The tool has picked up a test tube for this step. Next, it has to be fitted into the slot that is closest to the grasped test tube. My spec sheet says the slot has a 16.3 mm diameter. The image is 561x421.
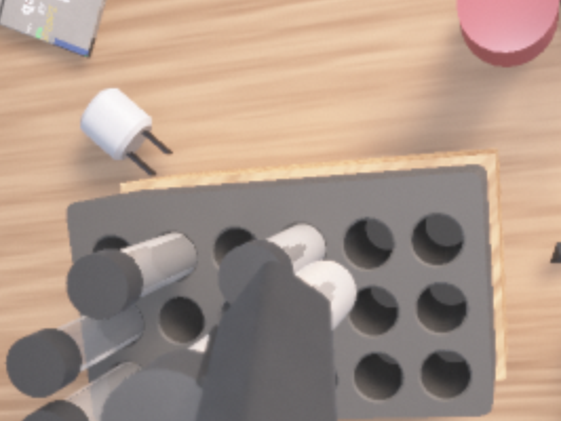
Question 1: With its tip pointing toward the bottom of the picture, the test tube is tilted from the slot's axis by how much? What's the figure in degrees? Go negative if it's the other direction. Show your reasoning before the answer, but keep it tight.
Tip at [325, 291]
50 mm back along its center line: [275, 336]
If it were straight, that would be at [275, 336]
The difference has a component of 0.0 px toward the top of the picture
At about 5.04 px/mm, that's 0.0 / 5.04 = 0.0 mm
Its back end leans asin(0.0 / 50) = 0° that way
So: 0
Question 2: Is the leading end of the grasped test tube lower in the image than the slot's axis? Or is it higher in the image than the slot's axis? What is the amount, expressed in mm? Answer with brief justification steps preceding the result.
Tip at [325, 291], slot at [367, 244]
Gap along the axis ≈ 78.7 mm
Pushed straight in, it lands at [372, 248]
Its miss has a component of 3.5 px toward the bottom of the picture
Scale that way ≈ 3.07 px/mm
Offset = 3.5 / 3.07 = 1.1 mm
So: lower, 1.1 mm
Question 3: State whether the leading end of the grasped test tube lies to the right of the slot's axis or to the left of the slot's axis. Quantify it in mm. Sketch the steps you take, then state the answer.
Tip at [325, 291], slot at [367, 244]
Gap along the axis ≈ 78.7 mm
Pushed straight in, it lands at [372, 248]
Its miss has a component of 5.1 px right
Scale that way ≈ 3.06 px/mm
Offset = 5.1 / 3.06 = 1.7 mm
So: right, 1.7 mm
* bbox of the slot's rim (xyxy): [343, 219, 392, 269]
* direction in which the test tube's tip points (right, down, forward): [0.21, -0.21, 0.96]
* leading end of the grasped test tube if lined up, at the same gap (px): [318, 286]
